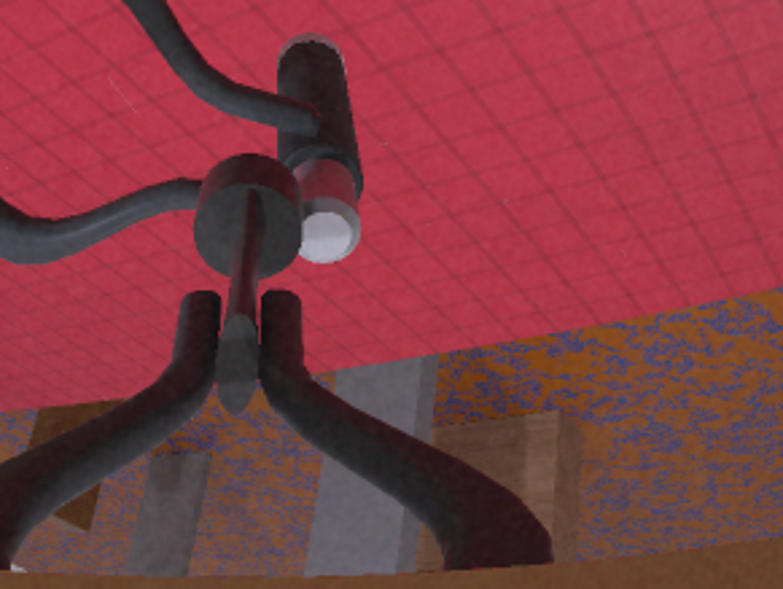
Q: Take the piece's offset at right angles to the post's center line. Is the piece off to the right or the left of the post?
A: It's off to the left.
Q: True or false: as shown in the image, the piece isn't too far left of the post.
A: False
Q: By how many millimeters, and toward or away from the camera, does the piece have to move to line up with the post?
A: 7.4 mm away from the camera.
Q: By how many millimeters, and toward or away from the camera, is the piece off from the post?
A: 7.4 mm toward the camera.
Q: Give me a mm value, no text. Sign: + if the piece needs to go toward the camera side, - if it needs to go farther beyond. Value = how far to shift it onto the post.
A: -7.4
